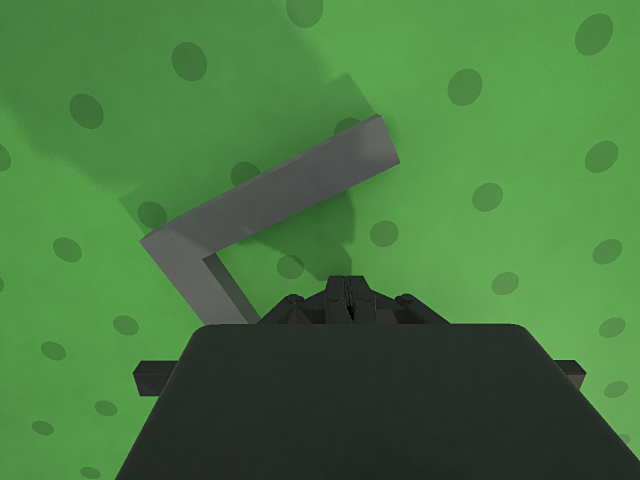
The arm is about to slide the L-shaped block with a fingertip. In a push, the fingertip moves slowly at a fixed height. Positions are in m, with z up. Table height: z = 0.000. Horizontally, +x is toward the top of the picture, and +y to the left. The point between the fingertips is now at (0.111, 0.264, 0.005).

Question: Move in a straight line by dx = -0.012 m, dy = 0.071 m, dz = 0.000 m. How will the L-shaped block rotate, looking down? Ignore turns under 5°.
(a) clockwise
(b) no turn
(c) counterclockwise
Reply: a

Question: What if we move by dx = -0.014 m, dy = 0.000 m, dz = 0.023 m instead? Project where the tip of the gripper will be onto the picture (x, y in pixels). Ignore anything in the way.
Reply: (348, 348)

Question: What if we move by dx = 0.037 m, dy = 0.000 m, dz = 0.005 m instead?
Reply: (349, 209)
